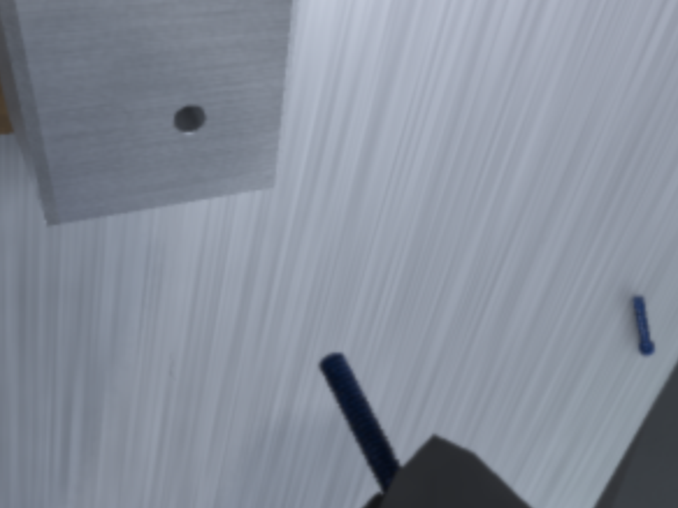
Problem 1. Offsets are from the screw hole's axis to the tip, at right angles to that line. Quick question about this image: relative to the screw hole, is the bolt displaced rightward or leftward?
It's displaced rightward.

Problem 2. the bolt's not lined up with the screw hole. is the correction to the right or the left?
to the left

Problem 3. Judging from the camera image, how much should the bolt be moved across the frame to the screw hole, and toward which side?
2.6 mm toward the left

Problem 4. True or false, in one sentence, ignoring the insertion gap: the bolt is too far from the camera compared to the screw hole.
False, it is not too far from the camera.
